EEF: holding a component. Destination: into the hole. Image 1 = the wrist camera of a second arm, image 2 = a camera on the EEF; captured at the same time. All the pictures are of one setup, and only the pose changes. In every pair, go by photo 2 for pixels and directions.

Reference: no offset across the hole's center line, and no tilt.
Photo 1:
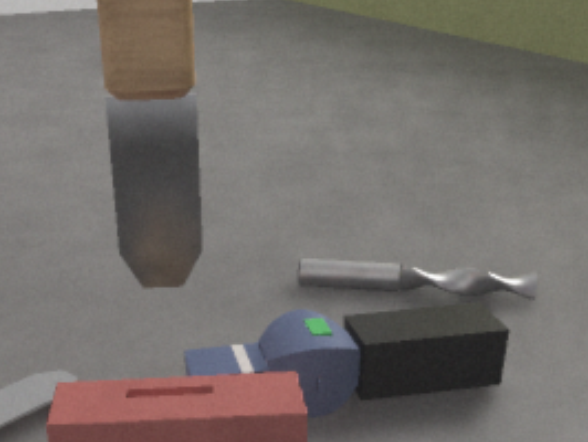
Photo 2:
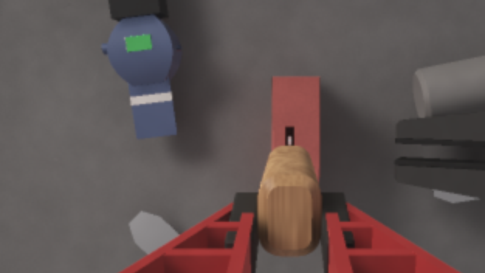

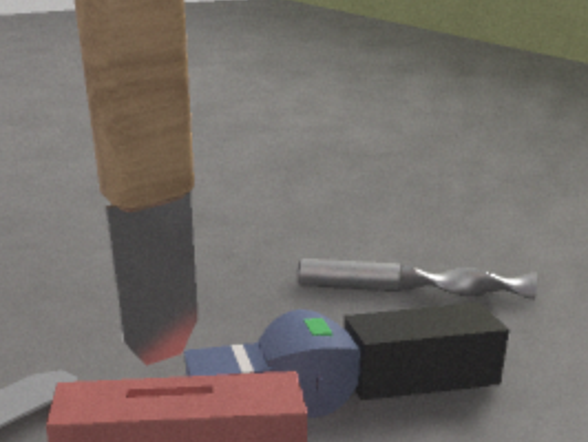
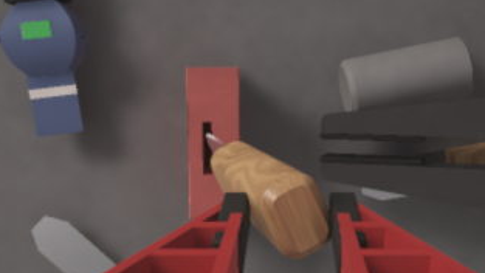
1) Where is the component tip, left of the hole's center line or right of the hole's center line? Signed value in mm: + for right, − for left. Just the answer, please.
+2.6
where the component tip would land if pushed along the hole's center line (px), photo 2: [214, 150]
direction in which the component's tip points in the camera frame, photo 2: [-0.28, -0.16, 0.95]

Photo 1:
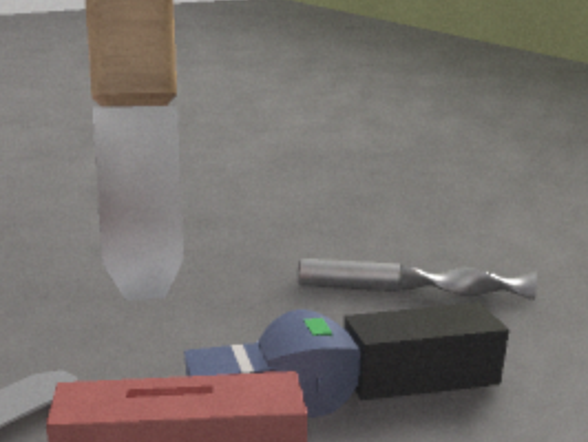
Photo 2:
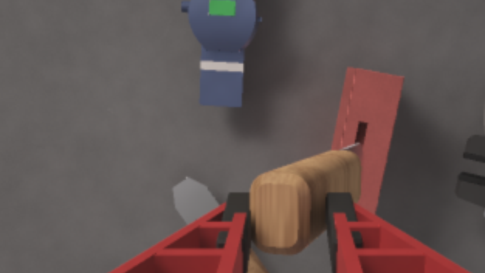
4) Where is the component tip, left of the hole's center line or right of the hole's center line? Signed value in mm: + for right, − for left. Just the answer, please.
-0.8
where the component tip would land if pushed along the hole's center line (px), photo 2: [356, 156]
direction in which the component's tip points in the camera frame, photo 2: [0.28, -0.11, 0.96]

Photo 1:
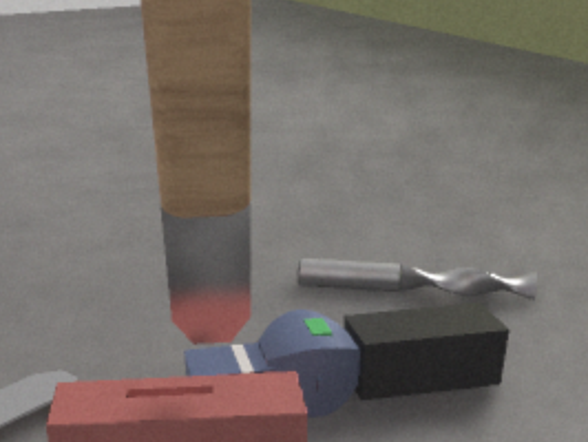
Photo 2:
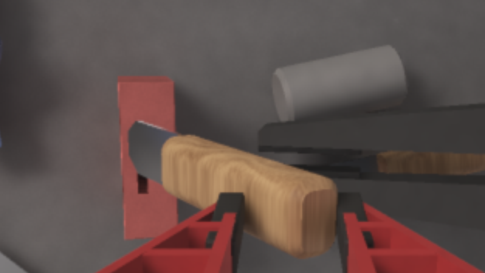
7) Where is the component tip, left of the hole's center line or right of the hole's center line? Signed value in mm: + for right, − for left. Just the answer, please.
-4.1
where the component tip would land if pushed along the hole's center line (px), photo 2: [128, 138]
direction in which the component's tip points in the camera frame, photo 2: [-0.57, -0.19, 0.80]
